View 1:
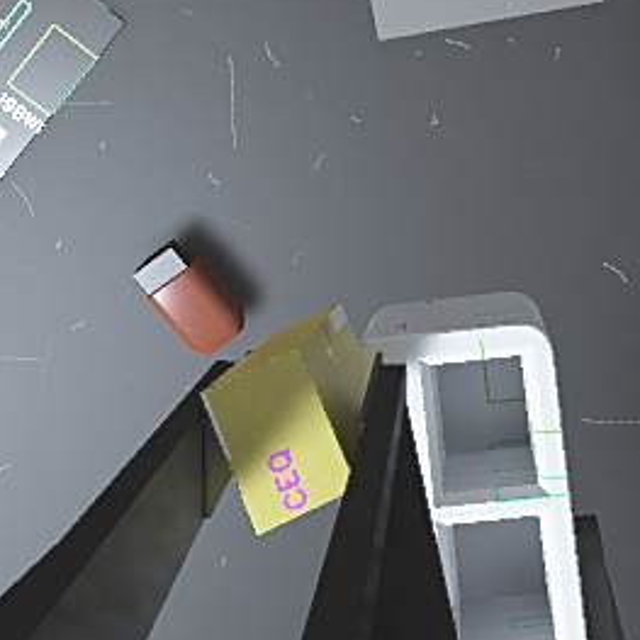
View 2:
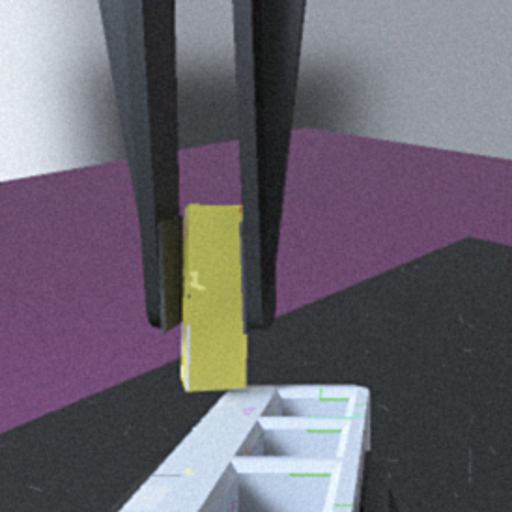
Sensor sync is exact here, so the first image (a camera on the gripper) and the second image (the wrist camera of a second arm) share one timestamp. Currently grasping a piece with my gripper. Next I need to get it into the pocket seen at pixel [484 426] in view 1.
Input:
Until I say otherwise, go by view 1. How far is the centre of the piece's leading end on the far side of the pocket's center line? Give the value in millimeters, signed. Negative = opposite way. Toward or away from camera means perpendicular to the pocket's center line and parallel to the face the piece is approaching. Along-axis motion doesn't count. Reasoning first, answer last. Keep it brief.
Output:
View 1: tip at [326, 371], pocket at [484, 426]
View 2: tip at [212, 383], pocket at [311, 402]
Let g be the gap along the axis, d the offset away from view 1's camera, and s the offset to the right in view 1
s ≈ -33.8 mm
In view 1 it looks -12.3 mm out along the axis: 0.28 g + 0.92 d + 0.26 s = -12.3
In view 2 it looks 6.2 mm out along the axis: 0.97 g - 0.22 d - 0.1 s = 6.2
Solving: g = 1.9 mm, d = -4.4 mm
Final answer: -4.4
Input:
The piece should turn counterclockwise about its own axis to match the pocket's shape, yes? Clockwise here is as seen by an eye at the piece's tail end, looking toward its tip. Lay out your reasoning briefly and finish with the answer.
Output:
Across its tip, its midline runs from [304, 319] to [348, 423]
Matched to the pocket, that would run from [321, 314] to [330, 428]
So it's rolled about 19° counterclockwise
Final answer: no
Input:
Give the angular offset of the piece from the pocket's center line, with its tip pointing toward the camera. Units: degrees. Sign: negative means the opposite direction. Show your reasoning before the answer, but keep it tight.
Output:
If it were straight, the piece would be seen about 16° from end-on
It's seen about 13° from end-on
Its tail end leans 16 - 13 = 3° toward the camera, so its tip points away from the camera
Final answer: -3
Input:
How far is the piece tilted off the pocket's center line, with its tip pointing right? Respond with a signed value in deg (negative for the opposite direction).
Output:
1
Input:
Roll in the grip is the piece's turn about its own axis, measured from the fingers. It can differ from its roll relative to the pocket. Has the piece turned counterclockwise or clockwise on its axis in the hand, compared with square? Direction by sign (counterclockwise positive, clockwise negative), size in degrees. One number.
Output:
25
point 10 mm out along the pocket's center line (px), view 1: [485, 442]
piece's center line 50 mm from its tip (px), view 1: [280, 436]
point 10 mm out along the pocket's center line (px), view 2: [311, 365]
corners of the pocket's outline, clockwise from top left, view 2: [282, 390], [349, 390], [344, 414], [267, 414]
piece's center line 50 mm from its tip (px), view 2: [215, 213]
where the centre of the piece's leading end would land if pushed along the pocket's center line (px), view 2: [212, 389]
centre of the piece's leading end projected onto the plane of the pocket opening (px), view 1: [327, 368]
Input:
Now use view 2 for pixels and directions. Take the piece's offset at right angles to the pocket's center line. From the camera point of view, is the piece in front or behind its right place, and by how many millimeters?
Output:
Behind, 19.7 mm
